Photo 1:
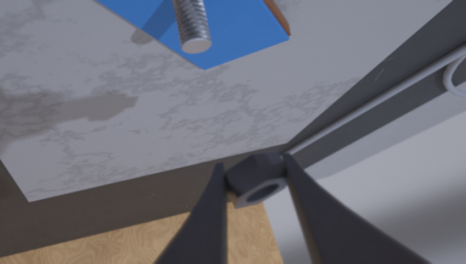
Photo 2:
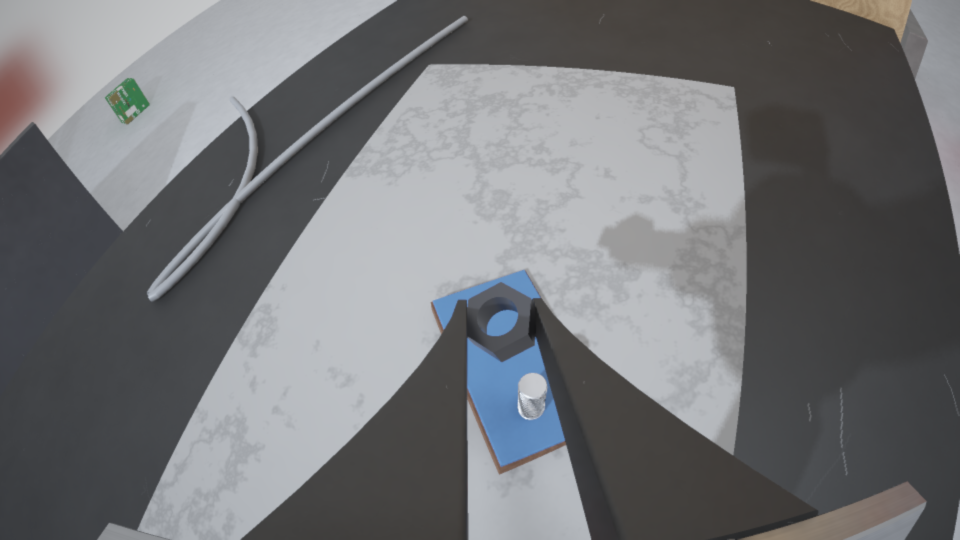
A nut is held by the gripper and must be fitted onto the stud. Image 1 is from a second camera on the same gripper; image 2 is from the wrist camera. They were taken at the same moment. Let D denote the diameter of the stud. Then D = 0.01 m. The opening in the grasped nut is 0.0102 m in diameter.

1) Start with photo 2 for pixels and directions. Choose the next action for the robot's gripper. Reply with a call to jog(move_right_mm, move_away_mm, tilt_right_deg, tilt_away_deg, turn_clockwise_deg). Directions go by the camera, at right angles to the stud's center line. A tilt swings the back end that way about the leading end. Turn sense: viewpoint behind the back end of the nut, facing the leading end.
jog(8.2, 3.9, 13, 12, 0)
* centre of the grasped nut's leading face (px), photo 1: (249, 166)
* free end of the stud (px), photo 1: (196, 46)
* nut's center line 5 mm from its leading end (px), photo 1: (257, 182)
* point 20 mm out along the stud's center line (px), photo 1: (208, 106)
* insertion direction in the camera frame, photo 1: [-0.19, -0.95, 0.24]
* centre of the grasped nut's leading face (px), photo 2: (505, 328)
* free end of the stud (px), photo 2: (532, 385)
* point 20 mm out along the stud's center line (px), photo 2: (535, 355)
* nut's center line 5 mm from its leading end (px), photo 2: (500, 321)
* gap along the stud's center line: 41 mm
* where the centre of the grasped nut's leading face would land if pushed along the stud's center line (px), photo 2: (507, 395)
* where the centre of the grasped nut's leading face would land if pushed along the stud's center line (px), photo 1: (222, 36)
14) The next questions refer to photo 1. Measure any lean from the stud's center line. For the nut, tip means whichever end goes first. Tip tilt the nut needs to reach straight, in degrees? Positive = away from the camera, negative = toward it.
-11°
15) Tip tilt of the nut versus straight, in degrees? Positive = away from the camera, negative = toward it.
+11°
